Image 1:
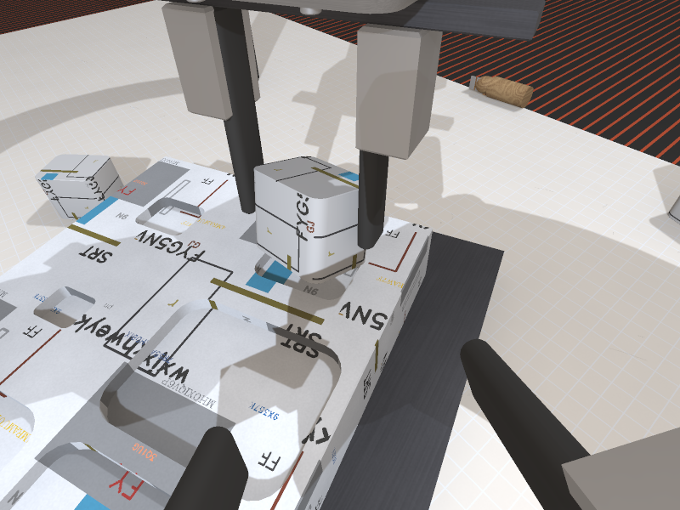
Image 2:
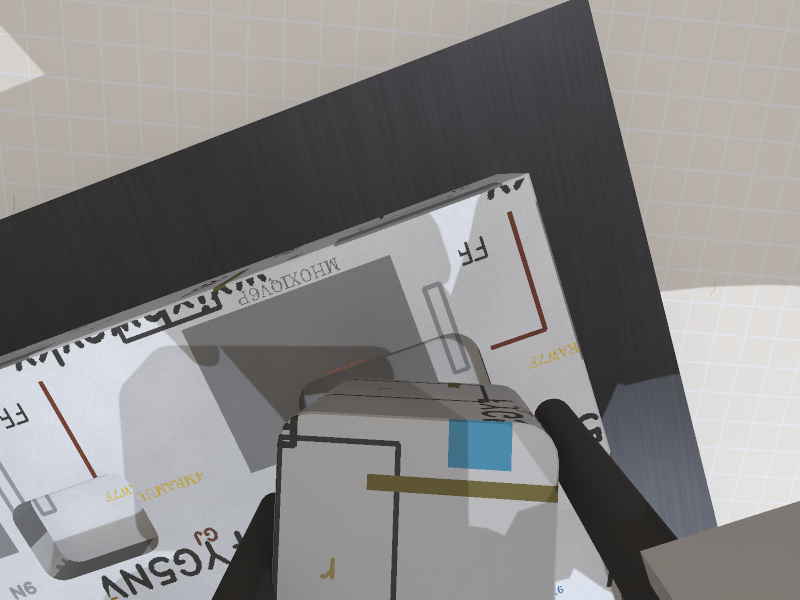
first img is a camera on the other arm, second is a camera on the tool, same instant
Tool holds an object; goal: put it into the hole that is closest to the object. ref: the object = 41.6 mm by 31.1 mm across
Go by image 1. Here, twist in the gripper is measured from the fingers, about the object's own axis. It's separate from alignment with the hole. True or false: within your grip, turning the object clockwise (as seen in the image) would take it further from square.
True

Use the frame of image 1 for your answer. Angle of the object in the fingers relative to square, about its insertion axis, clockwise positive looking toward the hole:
+21°

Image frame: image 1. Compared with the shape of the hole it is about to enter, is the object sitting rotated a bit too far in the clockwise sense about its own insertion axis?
Yes

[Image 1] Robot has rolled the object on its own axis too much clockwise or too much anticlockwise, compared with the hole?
clockwise

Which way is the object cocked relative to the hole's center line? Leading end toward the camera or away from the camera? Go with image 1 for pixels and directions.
toward

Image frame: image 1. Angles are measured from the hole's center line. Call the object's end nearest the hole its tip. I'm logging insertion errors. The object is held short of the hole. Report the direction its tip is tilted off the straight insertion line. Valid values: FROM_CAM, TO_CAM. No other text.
TO_CAM

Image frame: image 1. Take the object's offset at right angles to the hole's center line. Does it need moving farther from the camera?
Yes.

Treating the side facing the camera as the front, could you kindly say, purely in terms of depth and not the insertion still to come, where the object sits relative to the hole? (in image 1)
In front of it

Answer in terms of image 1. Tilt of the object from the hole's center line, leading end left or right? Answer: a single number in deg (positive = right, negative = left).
-8
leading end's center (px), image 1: (310, 252)
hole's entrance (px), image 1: (309, 261)
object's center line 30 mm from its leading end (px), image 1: (312, 186)
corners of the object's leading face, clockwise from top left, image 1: (252, 244), (307, 225), (370, 261), (313, 287)
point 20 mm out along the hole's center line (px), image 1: (305, 228)
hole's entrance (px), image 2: (404, 420)
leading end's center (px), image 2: (425, 453)
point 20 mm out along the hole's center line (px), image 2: (406, 468)
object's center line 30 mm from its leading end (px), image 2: (414, 510)
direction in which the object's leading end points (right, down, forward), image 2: [0.09, 0.02, 1.00]
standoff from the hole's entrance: 10.4 mm
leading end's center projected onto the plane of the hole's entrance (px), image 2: (422, 429)
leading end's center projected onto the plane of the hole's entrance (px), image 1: (312, 269)
